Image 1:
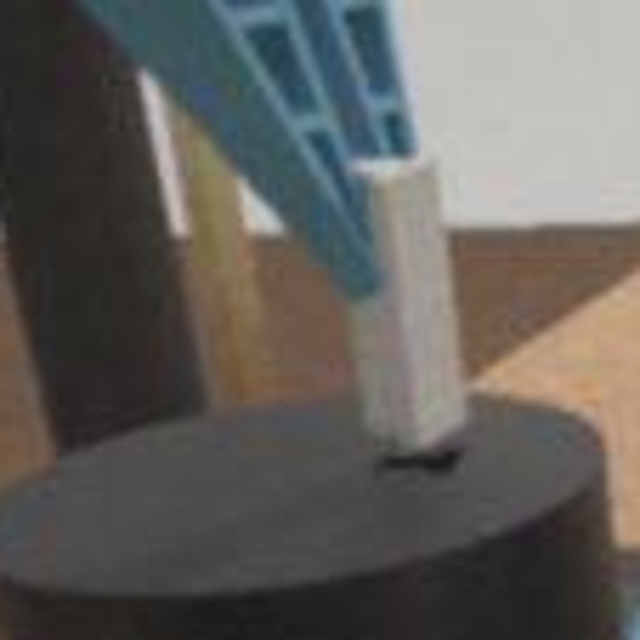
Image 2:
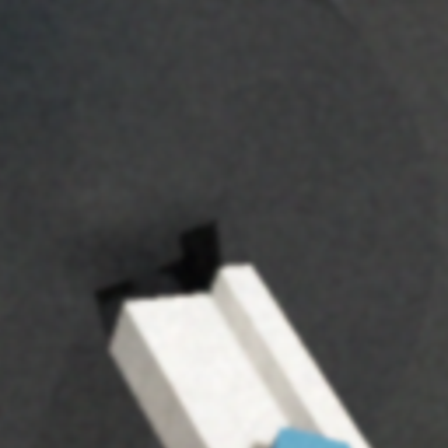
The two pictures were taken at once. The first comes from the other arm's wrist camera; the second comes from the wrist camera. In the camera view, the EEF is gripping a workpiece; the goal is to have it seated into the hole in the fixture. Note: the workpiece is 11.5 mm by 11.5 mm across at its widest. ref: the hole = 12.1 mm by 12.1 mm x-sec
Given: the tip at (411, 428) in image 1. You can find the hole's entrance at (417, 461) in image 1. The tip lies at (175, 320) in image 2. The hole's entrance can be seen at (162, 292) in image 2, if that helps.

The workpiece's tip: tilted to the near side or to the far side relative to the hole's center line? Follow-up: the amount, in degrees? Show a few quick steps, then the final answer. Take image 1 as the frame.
If it were straight, the workpiece would be seen about 75° from end-on
It's seen about 70° from end-on
Its tail end leans 75 - 70 = 5° to the near side, so its tip points to the far side
Answer: far side, 5 degrees

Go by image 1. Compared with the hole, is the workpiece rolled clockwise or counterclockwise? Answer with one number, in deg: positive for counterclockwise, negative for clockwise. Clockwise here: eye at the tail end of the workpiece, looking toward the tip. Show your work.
Across its tip, its midline runs from (378, 423) to (444, 434)
Matched to the hole, that would run from (371, 429) to (450, 428)
So it's rolled about 23° clockwise
Answer: -23
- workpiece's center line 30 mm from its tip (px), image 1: (381, 210)
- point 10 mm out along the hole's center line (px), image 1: (406, 391)
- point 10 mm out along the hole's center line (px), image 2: (203, 364)
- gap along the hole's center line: 4.6 mm
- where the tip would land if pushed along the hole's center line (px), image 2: (156, 288)
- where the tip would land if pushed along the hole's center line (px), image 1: (415, 460)

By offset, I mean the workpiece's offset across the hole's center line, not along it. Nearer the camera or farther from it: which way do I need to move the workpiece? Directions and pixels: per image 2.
Farther from it.

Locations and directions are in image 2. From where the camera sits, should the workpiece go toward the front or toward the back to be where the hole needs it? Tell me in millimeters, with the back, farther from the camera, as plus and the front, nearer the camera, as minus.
+0.8 mm
